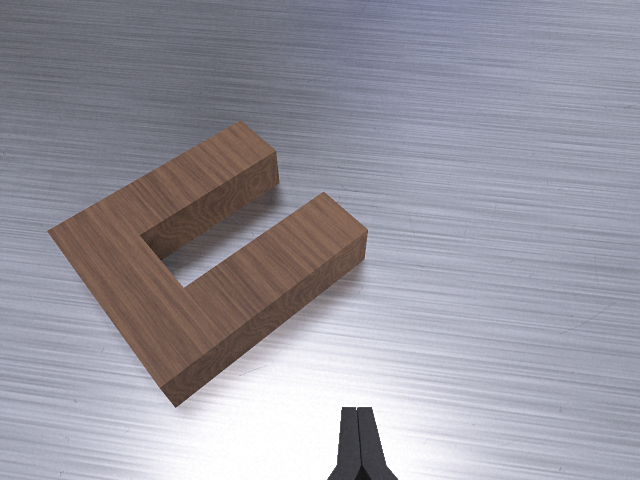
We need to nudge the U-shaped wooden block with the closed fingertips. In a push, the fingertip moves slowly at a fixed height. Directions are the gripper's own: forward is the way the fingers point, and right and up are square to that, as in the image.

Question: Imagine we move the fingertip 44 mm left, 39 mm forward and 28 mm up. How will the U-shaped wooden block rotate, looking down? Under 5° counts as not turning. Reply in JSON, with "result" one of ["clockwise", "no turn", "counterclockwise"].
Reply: {"result": "no turn"}

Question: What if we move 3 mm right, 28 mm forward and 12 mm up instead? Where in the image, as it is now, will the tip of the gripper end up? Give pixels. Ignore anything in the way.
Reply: (361, 346)

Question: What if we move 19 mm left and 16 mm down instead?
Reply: (297, 462)

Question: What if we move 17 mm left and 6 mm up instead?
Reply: (302, 409)
